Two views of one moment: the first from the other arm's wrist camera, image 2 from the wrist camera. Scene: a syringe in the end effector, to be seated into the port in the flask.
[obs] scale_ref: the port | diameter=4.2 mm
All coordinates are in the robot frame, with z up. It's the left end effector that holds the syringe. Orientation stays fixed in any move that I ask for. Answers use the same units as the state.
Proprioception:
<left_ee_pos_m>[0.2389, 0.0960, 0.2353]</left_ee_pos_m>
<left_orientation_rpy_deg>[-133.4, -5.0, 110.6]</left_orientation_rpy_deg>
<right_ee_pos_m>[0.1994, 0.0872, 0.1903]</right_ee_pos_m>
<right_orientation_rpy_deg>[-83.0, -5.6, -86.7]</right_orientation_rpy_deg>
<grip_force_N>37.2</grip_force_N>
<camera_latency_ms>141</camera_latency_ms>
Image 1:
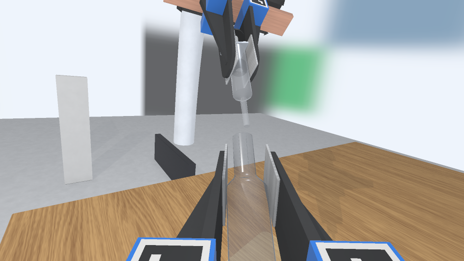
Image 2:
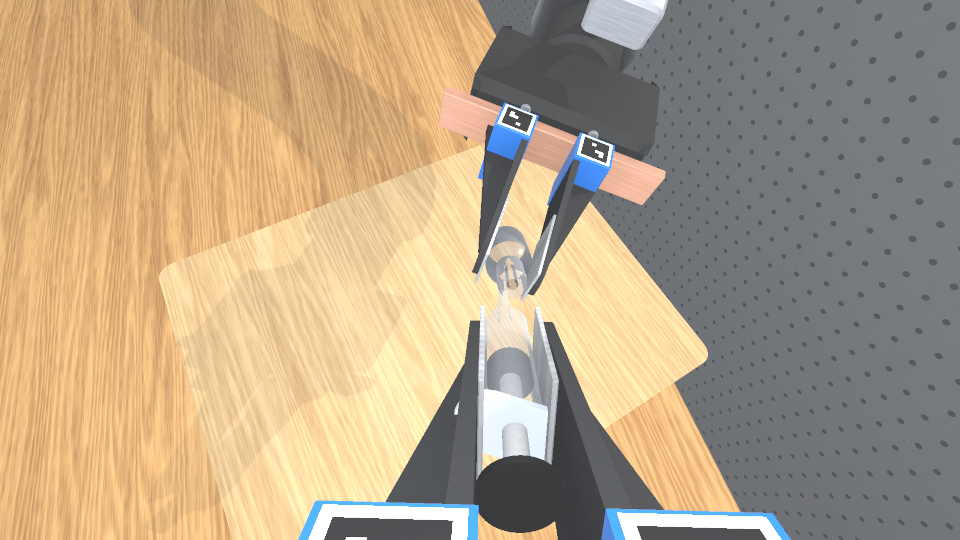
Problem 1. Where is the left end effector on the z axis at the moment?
0.2353 m

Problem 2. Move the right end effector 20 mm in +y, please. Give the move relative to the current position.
[0.0000, 0.0200, 0.0000]
